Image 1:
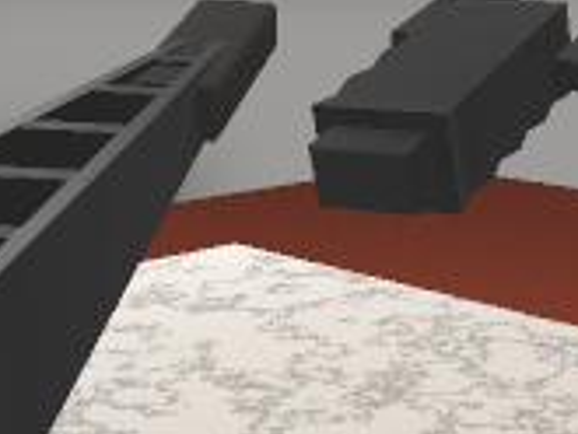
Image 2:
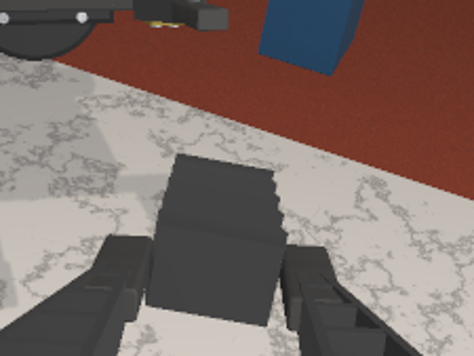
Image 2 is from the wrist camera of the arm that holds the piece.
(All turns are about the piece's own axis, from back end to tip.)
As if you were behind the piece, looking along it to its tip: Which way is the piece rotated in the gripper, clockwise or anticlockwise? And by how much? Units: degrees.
7 degrees clockwise
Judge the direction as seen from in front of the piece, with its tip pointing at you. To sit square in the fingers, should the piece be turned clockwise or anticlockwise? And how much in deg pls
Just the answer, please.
7 degrees clockwise
